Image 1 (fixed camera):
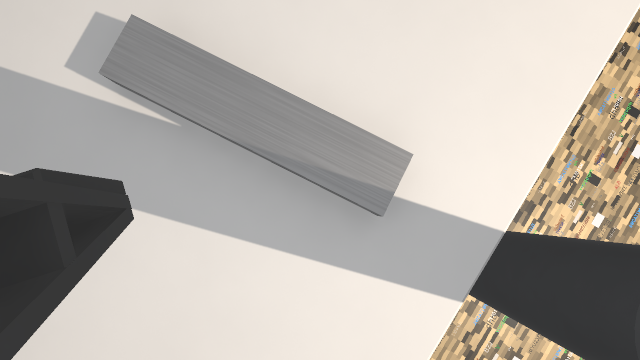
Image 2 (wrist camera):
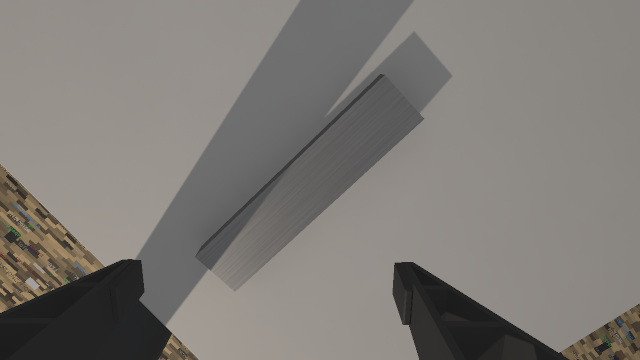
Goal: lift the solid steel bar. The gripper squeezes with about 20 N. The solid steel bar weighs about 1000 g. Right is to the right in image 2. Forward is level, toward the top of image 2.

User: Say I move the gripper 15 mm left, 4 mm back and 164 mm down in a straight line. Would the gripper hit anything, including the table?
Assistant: Yes
